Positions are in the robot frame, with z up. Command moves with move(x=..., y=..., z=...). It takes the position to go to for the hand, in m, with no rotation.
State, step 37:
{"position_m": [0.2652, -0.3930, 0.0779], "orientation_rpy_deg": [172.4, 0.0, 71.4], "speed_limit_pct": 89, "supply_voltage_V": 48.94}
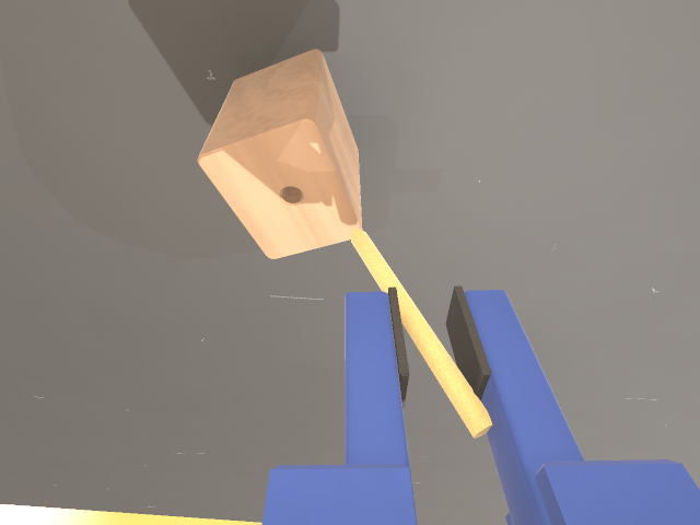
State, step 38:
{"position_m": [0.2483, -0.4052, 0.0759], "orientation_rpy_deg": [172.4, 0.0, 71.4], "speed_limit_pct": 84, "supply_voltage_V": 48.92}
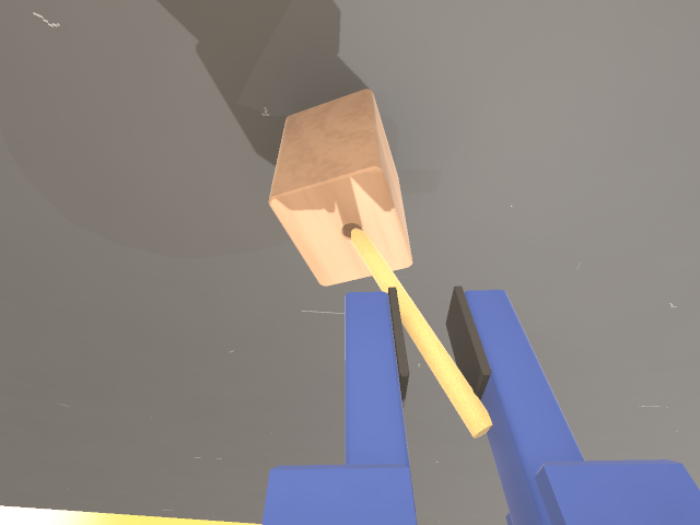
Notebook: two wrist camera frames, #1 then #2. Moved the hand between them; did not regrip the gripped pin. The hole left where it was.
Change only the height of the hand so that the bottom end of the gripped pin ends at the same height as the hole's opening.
move(x=0.2483, y=-0.4052, z=0.0753)

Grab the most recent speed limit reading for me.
84%

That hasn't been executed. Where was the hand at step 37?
[0.2652, -0.3930, 0.0779]
